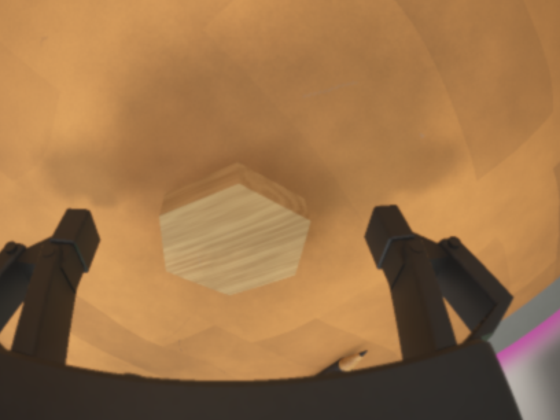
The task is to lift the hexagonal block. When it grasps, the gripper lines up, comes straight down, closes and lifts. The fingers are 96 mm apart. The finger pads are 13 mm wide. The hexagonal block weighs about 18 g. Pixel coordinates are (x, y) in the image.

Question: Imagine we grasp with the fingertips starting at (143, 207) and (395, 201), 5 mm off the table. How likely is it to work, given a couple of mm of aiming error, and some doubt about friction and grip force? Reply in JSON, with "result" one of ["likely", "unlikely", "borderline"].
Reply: {"result": "borderline"}
